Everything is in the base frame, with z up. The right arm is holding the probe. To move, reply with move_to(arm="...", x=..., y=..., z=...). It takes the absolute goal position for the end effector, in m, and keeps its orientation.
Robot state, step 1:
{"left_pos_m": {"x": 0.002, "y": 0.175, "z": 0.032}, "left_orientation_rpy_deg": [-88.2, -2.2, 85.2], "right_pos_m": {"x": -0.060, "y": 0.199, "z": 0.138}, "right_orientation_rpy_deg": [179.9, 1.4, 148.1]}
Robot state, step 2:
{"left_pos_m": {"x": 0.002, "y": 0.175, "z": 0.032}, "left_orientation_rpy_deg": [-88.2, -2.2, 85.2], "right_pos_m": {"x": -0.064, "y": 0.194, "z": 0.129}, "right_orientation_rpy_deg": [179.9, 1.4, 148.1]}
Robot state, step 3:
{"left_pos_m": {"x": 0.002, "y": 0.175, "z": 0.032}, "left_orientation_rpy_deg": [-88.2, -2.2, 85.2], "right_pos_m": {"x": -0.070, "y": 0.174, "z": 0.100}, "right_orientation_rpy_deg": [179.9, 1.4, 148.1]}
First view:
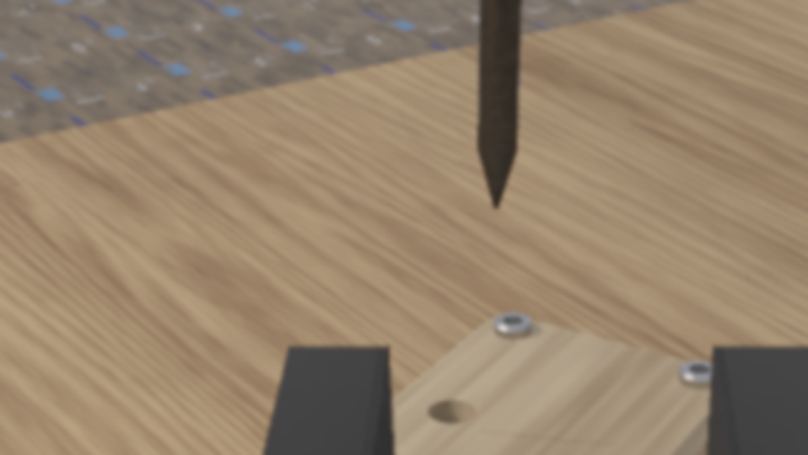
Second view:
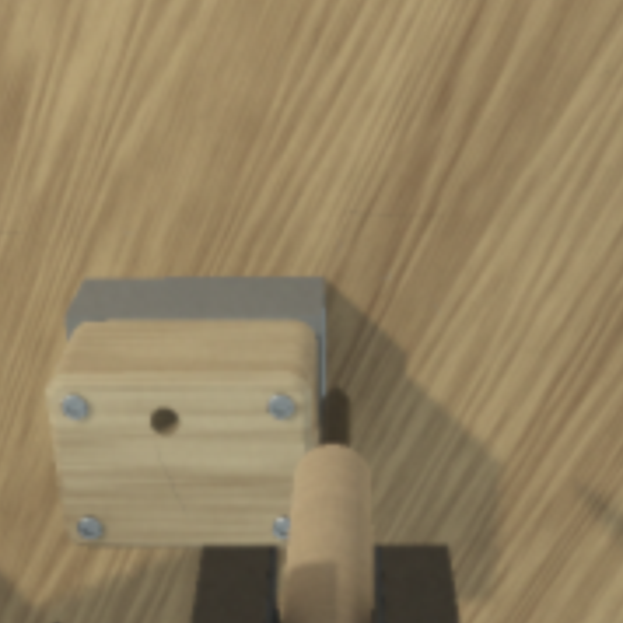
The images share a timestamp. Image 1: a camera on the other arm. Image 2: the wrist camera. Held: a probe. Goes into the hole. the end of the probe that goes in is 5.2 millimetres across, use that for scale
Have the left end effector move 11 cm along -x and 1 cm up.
move_to(arm="left", x=-0.108, y=0.175, z=0.042)

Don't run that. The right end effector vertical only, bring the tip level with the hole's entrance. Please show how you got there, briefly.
Now at {"x": -0.070, "y": 0.174, "z": 0.100}
Move by {"x": 0.000, "y": 0.000, "z": -0.011}
x: -0.070 + 0.000 = -0.070
y: 0.174 + 0.000 = 0.174
z: 0.100 - 0.011 = 0.089
=> move_to(arm="right", x=-0.070, y=0.174, z=0.089)

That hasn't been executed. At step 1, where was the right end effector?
{"x": -0.060, "y": 0.199, "z": 0.138}

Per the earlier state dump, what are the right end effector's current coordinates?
{"x": -0.070, "y": 0.174, "z": 0.100}
